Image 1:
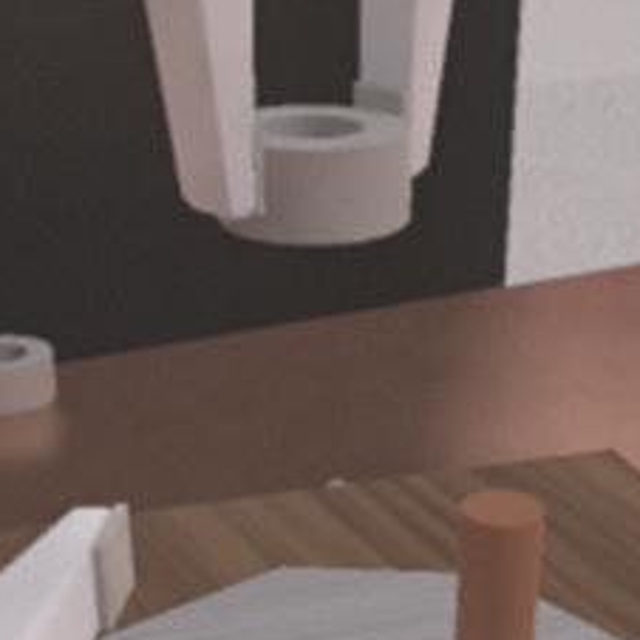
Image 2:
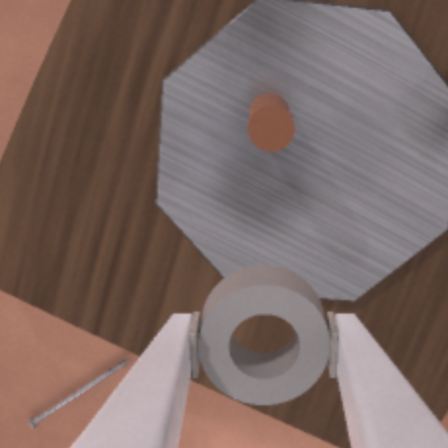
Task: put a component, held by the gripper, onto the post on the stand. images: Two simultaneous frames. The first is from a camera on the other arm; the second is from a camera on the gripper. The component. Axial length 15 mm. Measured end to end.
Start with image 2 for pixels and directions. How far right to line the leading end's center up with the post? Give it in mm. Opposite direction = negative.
2.4

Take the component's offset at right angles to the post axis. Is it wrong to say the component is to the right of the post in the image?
Yes

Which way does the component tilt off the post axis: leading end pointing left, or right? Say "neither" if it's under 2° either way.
neither

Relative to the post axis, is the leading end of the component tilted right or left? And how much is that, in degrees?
left, 1.1°

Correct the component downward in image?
No

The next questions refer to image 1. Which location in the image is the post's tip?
[502, 507]

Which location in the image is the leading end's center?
[314, 217]

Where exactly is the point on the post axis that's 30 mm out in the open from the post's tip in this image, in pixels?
[513, 323]

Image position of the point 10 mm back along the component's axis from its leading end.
[313, 155]

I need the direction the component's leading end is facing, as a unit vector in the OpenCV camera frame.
[-0.02, 0.88, 0.47]

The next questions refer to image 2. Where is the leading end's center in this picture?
[262, 323]

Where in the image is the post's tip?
[271, 128]

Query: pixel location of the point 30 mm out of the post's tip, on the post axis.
[272, 145]

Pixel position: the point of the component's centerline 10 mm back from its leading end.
[263, 339]

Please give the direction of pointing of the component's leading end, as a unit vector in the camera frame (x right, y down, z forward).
[-0.02, -0.39, 0.92]

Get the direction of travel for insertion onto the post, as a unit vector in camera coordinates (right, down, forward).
[0.00, -0.38, 0.92]

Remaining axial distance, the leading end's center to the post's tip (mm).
36.4 mm

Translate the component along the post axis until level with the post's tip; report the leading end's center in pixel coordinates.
[262, 276]

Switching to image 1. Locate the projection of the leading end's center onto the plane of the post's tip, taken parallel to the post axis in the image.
[315, 425]
